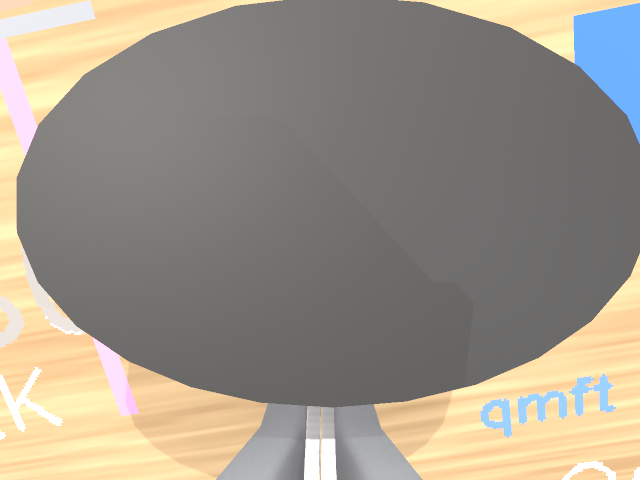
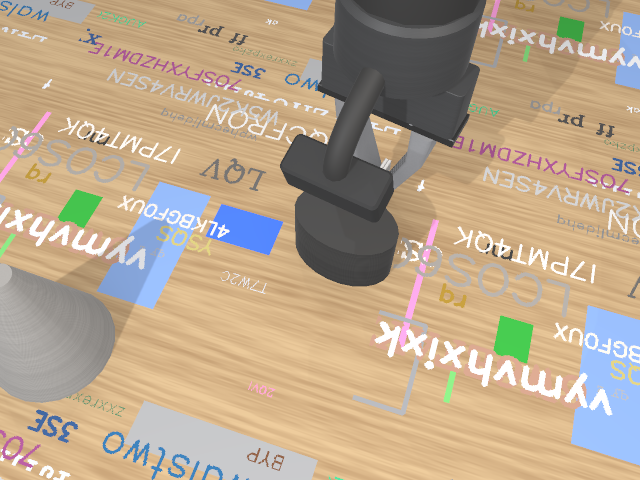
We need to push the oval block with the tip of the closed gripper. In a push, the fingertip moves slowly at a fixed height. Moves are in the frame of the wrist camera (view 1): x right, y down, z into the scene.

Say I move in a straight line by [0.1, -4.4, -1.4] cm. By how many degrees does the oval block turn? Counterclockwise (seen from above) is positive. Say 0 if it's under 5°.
0
